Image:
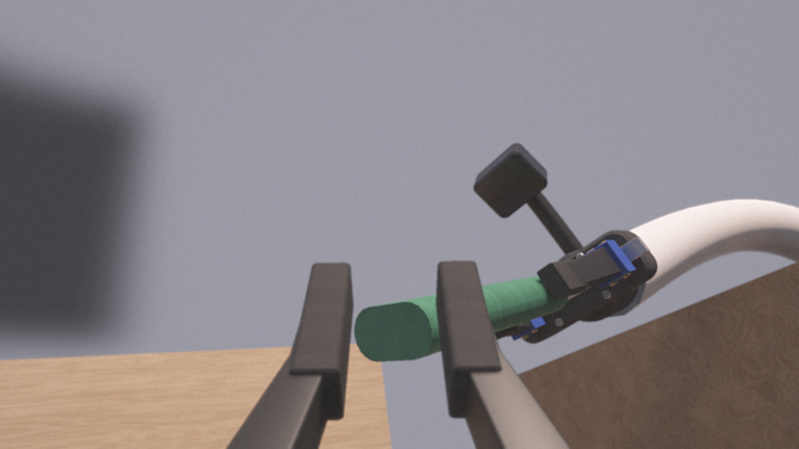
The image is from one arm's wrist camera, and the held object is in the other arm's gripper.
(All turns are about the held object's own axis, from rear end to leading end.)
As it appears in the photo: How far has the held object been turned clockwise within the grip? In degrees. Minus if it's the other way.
23
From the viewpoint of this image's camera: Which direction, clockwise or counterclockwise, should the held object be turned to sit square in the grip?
counterclockwise
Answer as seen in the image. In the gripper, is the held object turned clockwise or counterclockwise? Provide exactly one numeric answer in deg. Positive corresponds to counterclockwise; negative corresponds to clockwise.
-23
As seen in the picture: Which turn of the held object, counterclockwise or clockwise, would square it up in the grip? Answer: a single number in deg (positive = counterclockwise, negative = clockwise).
23
